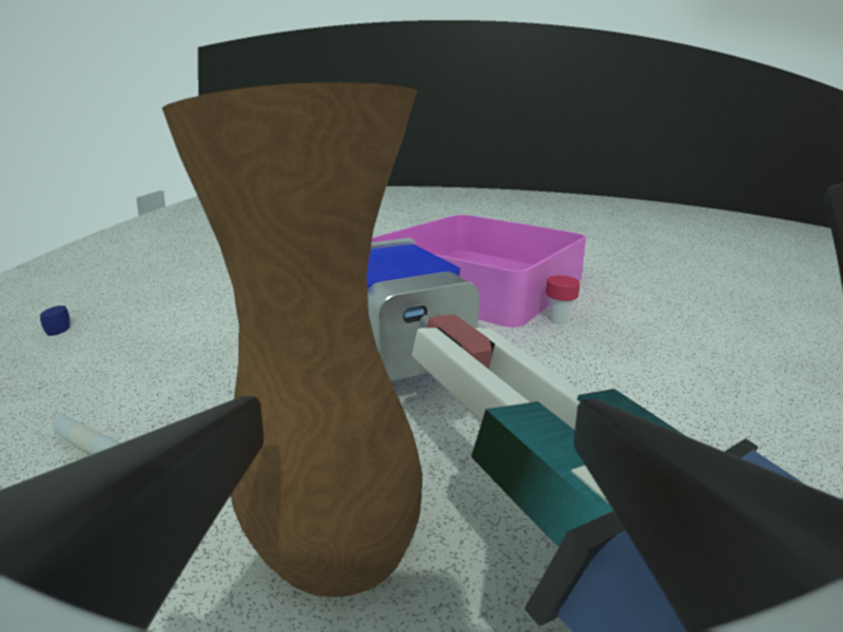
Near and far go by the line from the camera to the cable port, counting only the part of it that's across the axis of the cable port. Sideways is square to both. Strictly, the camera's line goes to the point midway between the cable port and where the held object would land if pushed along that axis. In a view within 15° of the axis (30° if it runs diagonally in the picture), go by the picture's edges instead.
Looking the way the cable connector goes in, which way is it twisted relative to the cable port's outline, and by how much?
Clockwise, 5°

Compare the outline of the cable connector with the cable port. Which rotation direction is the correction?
Counterclockwise

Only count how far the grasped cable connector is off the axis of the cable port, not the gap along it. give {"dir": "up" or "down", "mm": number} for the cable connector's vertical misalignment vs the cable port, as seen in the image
{"dir": "up", "mm": 1.8}

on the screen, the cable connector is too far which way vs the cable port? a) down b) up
b

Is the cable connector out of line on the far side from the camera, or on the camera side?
On the far side from the camera, 2.7 mm.

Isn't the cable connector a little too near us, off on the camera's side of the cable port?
No

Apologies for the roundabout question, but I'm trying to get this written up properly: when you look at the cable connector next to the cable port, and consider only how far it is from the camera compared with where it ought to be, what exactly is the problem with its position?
It's too far from the camera

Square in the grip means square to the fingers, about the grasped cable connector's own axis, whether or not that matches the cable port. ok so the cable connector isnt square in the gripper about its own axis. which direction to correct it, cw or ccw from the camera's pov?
cw

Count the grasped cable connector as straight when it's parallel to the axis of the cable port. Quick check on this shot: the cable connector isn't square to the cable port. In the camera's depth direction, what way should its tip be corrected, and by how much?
Away from the camera, 2°

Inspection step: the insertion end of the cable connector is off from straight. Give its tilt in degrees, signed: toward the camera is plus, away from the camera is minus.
2°
